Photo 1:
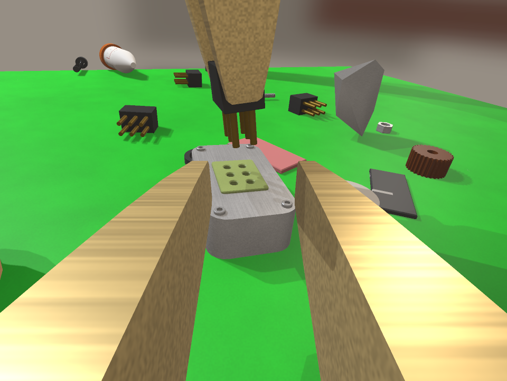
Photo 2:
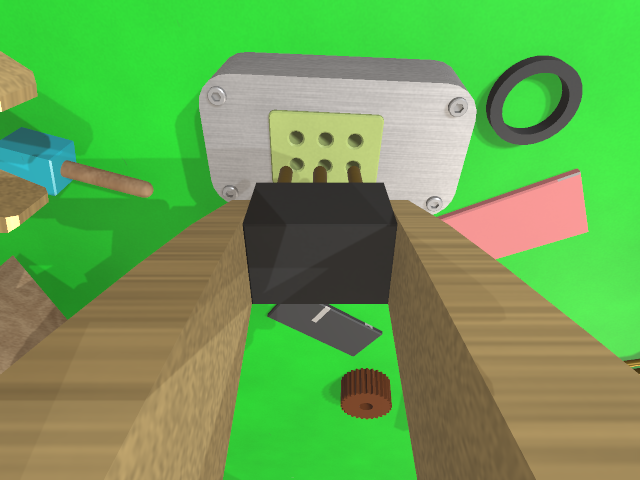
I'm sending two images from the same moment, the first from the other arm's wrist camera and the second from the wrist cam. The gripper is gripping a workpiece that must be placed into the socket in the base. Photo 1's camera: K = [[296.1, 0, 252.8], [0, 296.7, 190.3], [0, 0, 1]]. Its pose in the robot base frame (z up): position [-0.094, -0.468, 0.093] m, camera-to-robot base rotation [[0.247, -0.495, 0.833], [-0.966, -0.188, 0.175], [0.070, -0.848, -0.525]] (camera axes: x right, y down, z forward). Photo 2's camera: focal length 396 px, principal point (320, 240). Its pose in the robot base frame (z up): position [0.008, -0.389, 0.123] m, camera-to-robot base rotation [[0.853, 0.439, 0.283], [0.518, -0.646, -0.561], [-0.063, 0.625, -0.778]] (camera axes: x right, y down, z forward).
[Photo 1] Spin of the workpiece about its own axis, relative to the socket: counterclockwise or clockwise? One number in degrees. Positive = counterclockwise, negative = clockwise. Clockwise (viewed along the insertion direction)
2
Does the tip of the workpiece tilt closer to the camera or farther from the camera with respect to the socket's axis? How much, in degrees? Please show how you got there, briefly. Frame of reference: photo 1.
If it were straight, the workpiece would be seen about 68° from end-on
It's seen about 70° from end-on
Its tail end leans 70 - 68 = 2° farther from the camera, so its tip points closer to the camera
Final answer: Closer, 2°
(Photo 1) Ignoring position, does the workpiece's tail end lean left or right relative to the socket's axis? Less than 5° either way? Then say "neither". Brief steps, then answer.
Tip at (240, 139)
10 mm back along its center line: (238, 118)
If it were straight, that would be at (241, 118)
The difference has a component of 3.0 px left
At about 2.26 px/mm, that's 3.0 / 2.26 = 1.3 mm
Its tail end leans asin(1.3 / 10) = 7° that way, so its tip points right
Final answer: Left
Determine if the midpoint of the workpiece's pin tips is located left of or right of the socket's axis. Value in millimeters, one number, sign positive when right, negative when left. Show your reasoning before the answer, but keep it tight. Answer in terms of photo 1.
Tip at (240, 139), socket at (238, 173)
Gap along the axis ≈ 18.1 mm
Pushed straight in, it lands at (238, 173)
Its miss has a component of 0.1 px right
Scale that way ≈ 2.03 px/mm
Offset = 0.1 / 2.03 = 0.0 mm
Final answer: 0.0
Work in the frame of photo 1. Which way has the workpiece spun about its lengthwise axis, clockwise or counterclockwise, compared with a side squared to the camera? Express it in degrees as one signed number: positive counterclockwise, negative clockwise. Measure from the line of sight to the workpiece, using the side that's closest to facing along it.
13
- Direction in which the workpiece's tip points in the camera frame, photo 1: [0.06, 0.86, 0.50]
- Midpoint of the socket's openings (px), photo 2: (324, 153)
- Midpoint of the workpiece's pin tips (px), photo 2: (319, 187)
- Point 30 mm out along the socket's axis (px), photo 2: (317, 215)
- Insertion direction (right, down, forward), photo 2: [0.06, -0.63, 0.78]
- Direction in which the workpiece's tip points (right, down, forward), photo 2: [0.00, -0.53, 0.85]
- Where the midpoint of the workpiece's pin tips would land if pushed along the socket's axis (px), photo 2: (324, 153)
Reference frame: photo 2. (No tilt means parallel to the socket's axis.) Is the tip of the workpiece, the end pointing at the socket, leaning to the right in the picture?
No
